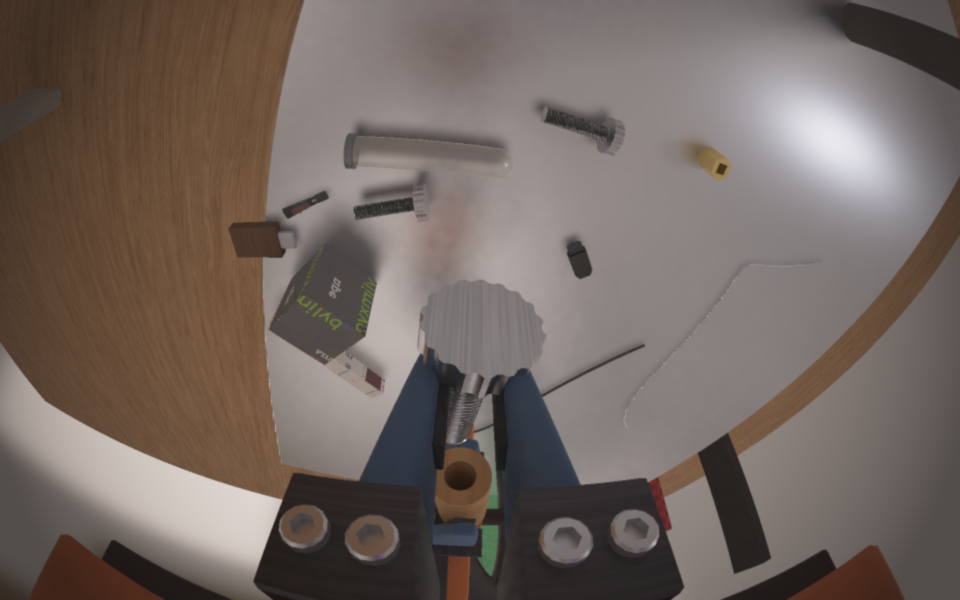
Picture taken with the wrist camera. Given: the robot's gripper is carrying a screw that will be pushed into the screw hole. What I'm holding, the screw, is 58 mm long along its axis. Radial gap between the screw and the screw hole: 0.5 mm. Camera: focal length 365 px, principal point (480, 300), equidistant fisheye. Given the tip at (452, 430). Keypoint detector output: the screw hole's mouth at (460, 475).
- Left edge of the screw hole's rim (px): (443, 476)
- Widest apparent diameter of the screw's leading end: 33 px
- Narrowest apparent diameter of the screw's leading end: 29 px
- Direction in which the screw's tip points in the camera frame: [-0.18, 0.69, 0.70]
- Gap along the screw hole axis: 27.3 mm
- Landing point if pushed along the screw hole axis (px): (455, 457)
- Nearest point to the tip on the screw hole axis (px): (458, 450)
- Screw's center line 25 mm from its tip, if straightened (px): (450, 393)
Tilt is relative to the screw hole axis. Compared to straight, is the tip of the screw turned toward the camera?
No
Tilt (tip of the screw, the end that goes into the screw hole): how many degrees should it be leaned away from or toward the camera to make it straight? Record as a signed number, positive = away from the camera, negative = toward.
-1.9°
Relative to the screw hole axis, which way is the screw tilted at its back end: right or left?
Right
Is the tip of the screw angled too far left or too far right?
Too far left
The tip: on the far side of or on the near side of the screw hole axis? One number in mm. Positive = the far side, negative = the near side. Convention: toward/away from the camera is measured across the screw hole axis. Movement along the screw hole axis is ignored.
8.1
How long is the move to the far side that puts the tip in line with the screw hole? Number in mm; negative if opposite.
-8.1
